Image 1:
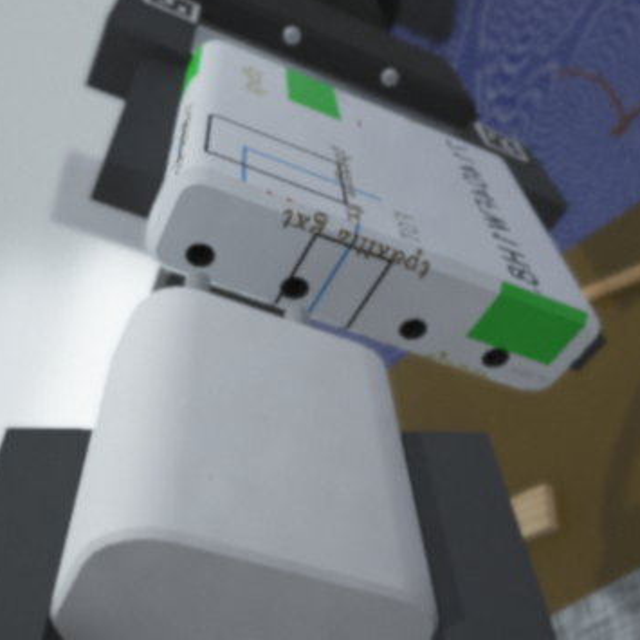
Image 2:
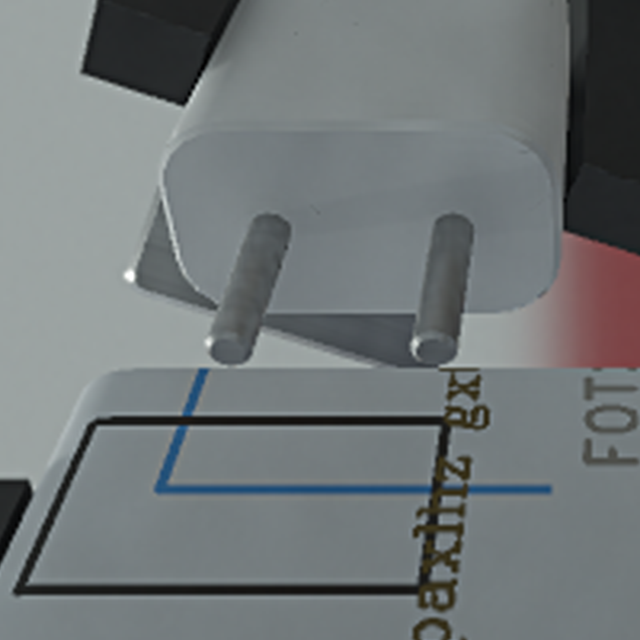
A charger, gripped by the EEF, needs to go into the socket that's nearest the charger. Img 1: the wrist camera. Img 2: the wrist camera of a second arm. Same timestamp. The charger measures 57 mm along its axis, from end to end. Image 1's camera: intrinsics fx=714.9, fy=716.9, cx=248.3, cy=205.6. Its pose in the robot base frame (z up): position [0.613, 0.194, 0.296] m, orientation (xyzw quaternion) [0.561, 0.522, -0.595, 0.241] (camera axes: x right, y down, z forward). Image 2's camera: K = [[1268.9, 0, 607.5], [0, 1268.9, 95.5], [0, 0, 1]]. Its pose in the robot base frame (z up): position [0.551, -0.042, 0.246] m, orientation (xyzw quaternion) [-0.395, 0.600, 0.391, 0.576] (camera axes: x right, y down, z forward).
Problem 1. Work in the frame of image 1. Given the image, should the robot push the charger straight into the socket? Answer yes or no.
Yes. It's lined up and straight, so slide it straight in.

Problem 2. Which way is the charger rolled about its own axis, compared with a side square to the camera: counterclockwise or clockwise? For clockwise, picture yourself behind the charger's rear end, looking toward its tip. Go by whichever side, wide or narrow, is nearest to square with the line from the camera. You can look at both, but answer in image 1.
Clockwise

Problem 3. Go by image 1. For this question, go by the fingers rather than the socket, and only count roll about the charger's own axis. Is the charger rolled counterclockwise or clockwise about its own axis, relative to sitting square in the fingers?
Clockwise
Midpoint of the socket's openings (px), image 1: [248, 272]
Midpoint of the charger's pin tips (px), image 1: [248, 296]
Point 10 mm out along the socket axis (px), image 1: [247, 307]
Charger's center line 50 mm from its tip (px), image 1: [245, 570]
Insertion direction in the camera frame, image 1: [0.01, -0.54, 0.84]
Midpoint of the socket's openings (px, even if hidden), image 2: [315, 408]
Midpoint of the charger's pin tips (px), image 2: [330, 352]
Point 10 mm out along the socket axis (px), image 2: [335, 328]
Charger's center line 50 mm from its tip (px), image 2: [403, 67]
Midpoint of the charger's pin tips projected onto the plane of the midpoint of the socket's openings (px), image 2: [315, 409]
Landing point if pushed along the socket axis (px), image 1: [248, 271]
